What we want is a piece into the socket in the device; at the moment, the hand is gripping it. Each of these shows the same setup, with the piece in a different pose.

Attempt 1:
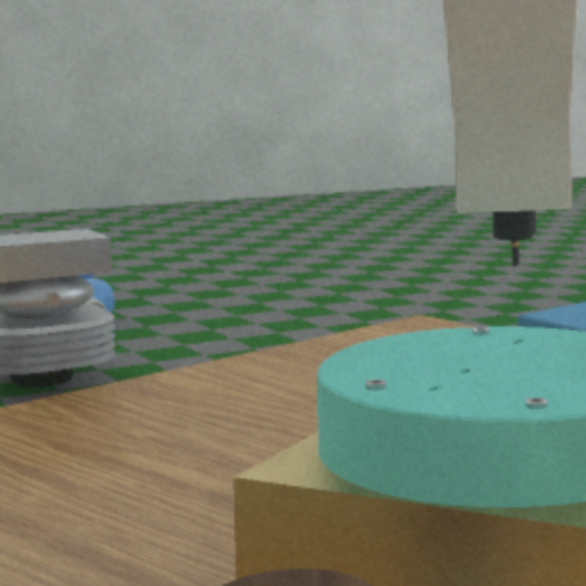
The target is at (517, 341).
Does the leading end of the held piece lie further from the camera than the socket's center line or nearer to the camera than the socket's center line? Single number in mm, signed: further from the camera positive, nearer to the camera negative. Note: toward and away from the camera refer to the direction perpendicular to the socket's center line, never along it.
1.8

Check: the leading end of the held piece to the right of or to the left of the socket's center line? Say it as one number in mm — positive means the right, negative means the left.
-0.6

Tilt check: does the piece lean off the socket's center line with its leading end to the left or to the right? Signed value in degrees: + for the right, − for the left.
2
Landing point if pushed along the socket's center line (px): (514, 339)
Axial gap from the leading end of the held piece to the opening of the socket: 16.9 mm

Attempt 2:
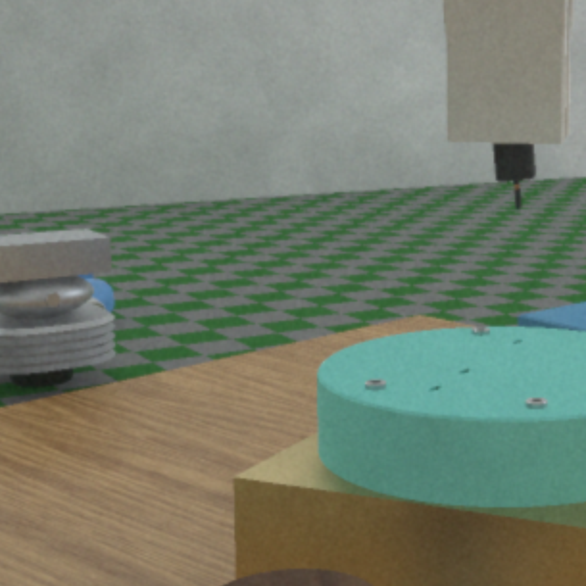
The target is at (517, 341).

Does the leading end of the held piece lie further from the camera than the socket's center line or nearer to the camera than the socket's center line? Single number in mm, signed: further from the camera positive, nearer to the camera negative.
0.0

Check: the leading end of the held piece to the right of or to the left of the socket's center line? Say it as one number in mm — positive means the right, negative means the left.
-0.1

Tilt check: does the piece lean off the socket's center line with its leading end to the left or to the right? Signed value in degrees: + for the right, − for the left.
6
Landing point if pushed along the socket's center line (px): (516, 341)
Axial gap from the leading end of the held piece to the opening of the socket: 29.8 mm

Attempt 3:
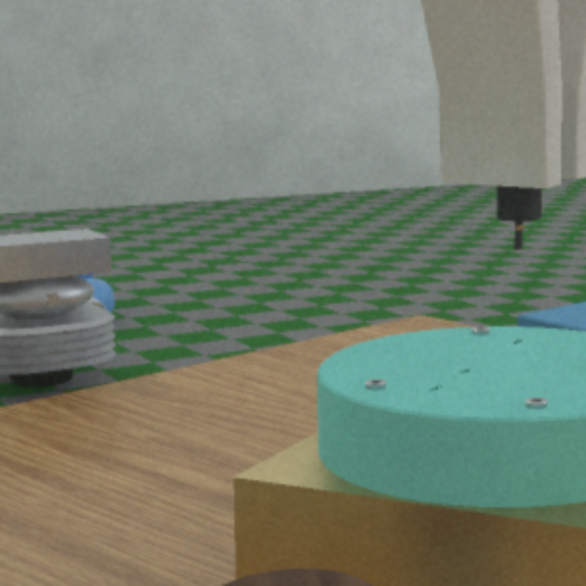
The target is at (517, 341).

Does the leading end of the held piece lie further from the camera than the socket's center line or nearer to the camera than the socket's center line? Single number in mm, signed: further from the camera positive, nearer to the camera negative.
0.0

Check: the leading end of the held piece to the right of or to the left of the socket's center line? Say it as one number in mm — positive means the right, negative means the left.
0.0

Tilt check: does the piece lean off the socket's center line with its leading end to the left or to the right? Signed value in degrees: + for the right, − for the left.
0
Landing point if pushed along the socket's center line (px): (517, 341)
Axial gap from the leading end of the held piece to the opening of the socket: 20.7 mm

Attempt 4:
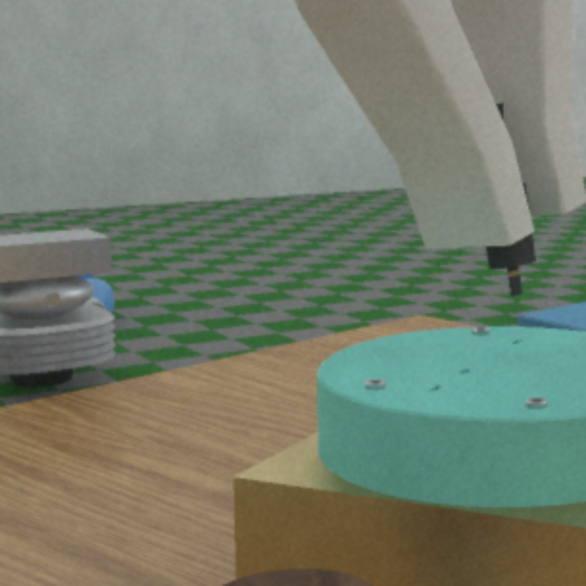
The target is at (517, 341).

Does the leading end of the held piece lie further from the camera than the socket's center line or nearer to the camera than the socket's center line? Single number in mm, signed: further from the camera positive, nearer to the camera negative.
-1.9

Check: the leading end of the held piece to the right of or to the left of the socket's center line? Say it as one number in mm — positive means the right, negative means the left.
-0.2

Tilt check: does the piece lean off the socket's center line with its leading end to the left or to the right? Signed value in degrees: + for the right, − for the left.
9
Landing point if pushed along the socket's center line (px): (516, 343)
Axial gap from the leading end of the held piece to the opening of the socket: 10.8 mm

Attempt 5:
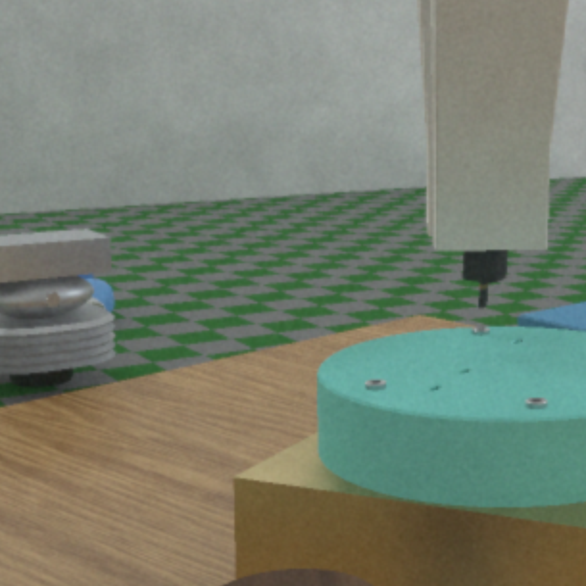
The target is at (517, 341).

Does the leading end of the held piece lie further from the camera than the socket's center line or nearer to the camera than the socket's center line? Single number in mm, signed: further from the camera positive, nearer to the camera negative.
7.2

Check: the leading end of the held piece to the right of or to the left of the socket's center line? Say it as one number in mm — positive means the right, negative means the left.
-7.8

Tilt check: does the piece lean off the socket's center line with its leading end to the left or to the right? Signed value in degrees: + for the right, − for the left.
-3
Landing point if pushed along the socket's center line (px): (482, 333)
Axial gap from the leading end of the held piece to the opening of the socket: 6.2 mm

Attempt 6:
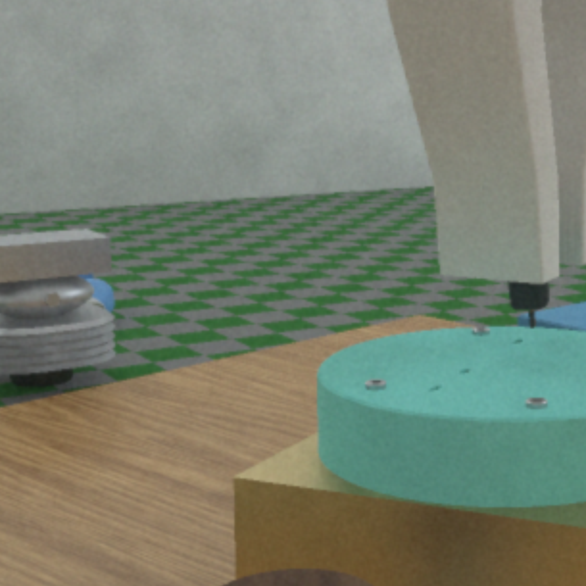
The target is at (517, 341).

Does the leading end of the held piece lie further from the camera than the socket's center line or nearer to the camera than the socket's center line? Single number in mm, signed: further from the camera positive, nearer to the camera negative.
1.9

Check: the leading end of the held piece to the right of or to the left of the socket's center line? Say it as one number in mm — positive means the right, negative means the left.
3.4

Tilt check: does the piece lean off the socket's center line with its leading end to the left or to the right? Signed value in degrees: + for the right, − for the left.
6
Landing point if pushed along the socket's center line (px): (532, 339)
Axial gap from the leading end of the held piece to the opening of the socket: 3.4 mm
